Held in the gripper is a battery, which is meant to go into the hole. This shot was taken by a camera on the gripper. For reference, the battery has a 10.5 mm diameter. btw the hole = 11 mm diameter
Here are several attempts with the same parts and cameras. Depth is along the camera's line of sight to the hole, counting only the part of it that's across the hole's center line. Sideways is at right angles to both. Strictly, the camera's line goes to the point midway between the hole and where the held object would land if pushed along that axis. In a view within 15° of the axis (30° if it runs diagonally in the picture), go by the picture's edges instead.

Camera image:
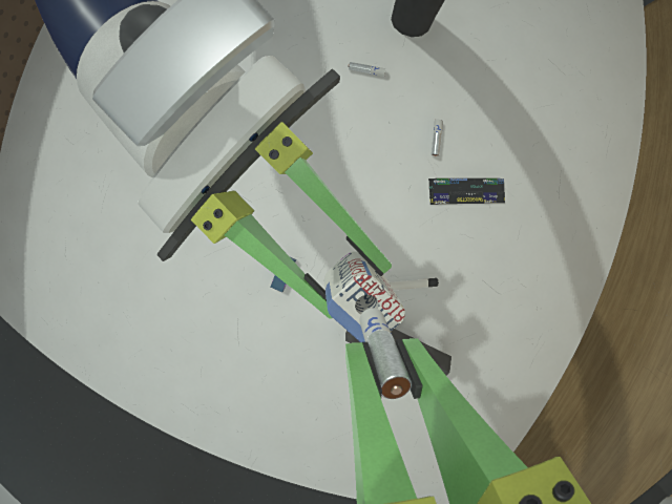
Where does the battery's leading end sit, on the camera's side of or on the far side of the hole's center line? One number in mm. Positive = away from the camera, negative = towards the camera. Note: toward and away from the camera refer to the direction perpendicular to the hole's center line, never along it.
0.0
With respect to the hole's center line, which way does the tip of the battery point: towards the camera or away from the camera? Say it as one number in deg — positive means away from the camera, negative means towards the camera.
0
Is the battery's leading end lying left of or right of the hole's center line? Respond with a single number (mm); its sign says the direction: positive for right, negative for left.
0.0
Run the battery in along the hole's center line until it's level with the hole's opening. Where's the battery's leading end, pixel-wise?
[366, 305]

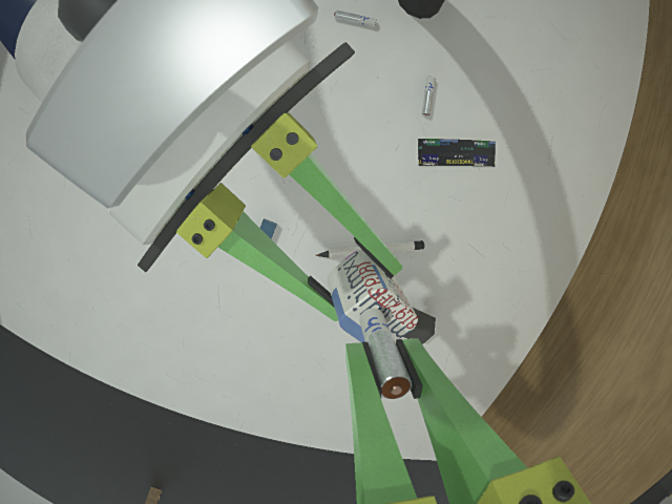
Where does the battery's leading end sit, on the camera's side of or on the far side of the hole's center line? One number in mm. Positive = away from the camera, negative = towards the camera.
-2.6
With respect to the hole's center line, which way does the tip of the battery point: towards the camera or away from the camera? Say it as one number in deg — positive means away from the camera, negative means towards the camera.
13
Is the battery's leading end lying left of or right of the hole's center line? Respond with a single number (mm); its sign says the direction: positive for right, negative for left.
-3.8
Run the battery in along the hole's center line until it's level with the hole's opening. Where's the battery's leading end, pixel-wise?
[370, 316]

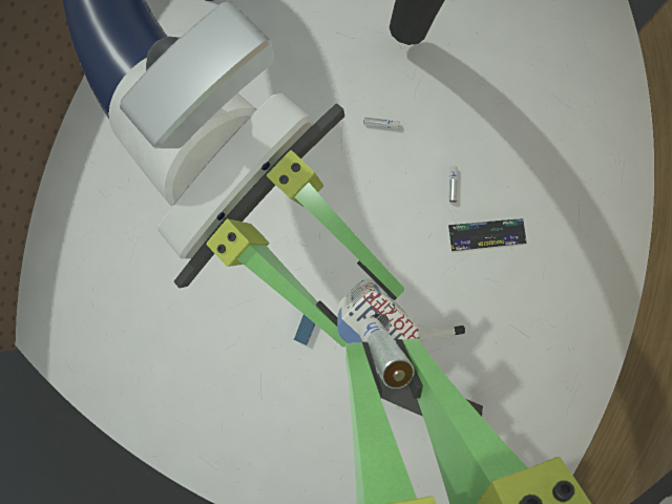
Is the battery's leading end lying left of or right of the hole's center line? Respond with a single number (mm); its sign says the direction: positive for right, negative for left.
-3.9
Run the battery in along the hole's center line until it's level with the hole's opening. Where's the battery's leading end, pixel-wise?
[369, 325]

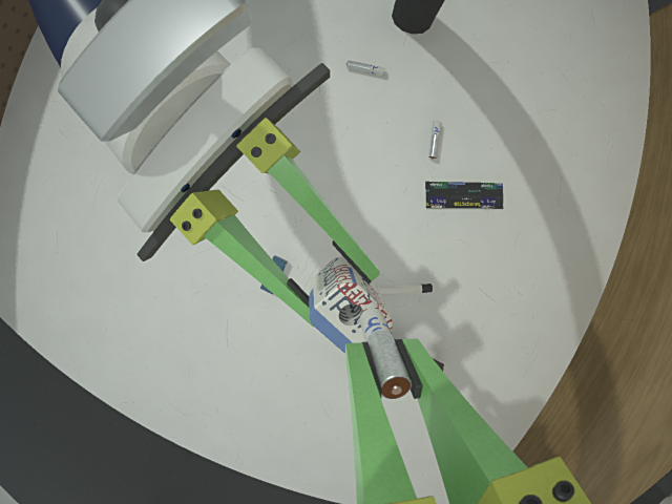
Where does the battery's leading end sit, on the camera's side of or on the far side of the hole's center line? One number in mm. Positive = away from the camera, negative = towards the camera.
2.8
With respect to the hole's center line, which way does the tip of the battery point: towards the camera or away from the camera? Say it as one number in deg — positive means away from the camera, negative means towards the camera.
0
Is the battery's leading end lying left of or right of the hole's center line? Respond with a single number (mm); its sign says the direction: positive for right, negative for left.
7.9
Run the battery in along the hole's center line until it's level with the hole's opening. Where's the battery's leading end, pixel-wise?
[370, 314]

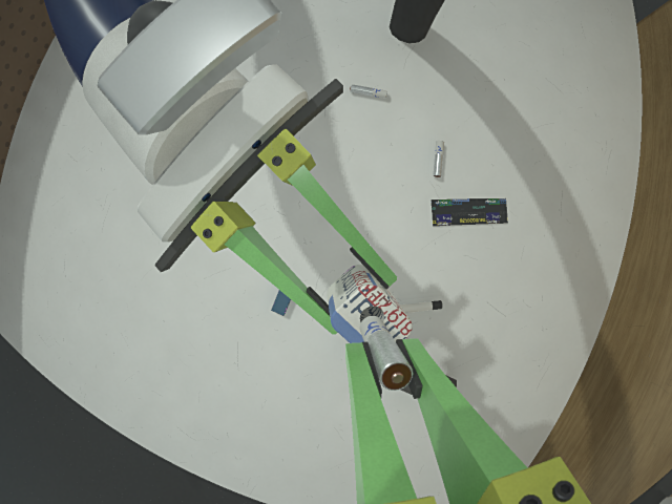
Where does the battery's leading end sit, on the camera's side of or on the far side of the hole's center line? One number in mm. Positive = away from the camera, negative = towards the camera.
2.4
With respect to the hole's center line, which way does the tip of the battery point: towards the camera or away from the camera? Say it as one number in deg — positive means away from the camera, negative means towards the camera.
5
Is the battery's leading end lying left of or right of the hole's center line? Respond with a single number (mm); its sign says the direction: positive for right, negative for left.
-1.8
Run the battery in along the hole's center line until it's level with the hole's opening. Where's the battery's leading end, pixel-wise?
[370, 323]

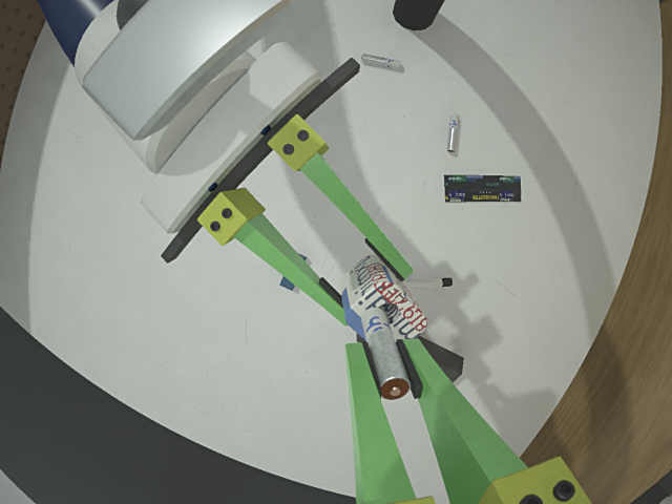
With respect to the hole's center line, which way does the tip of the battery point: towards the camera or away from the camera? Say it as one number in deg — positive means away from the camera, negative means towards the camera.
0
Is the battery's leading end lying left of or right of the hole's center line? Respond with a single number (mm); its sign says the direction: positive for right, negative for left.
-6.1
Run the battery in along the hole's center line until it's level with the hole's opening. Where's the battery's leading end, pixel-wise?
[373, 317]

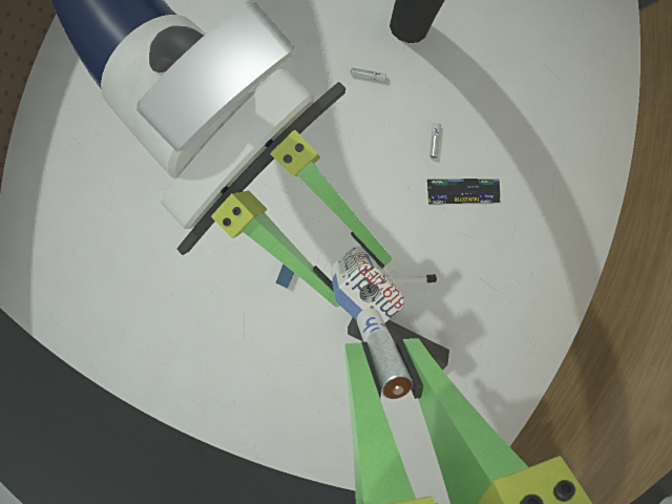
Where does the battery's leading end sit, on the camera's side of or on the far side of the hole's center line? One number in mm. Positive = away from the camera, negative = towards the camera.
-4.8
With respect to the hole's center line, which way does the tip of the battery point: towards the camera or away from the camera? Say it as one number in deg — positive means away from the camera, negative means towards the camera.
-1
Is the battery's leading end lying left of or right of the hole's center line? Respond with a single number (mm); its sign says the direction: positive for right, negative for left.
-4.6
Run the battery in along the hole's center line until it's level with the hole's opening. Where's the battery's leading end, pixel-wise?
[358, 288]

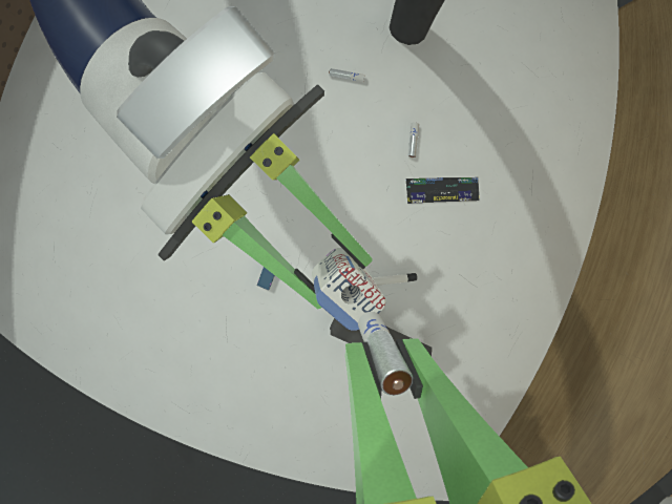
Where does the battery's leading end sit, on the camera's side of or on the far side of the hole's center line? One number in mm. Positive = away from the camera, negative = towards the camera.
-1.5
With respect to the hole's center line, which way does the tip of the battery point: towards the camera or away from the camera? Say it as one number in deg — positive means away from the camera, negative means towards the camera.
6
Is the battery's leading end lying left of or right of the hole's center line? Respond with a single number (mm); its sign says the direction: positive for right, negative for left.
2.6
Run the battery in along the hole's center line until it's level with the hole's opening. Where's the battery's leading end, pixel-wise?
[355, 290]
